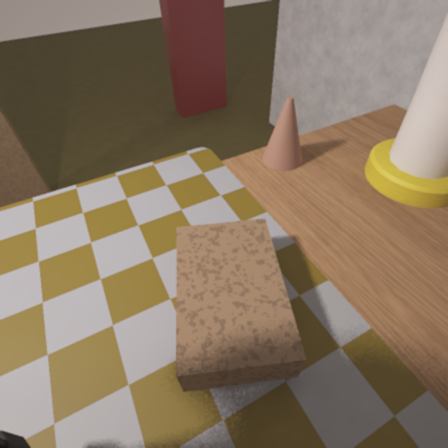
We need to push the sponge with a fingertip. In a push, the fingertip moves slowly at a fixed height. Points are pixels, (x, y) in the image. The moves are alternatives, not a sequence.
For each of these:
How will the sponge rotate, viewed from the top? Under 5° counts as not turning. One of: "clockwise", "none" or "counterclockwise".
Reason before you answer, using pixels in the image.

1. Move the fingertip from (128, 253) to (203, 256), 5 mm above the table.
Center of mass: (230, 293)
Looking along the push, its line passes 37 mm left of the center of mass.
Pushing on the left turns it clockwise.
Answer: clockwise

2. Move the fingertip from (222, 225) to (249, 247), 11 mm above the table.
Center of mass: (230, 293)
Looking along the push, its line passes 39 mm left of the center of mass.
Pushing on the left turns it clockwise.
Answer: clockwise

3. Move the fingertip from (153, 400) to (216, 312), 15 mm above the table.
Center of mass: (230, 293)
The line of the push goes through the center of mass.
The fingertip meets that side 50° from head-on, so it slides along it, and the force ends up right of the center of mass.
That turns it counterclockwise.
Answer: counterclockwise

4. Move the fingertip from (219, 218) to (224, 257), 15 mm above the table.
Center of mass: (230, 293)
The line of the push goes through the center of mass.
That leaves almost no lever to turn it.
Answer: none

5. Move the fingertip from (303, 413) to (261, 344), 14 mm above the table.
Center of mass: (230, 293)
The line of the push goes through the center of mass.
That leaves almost no lever to turn it.
Answer: none
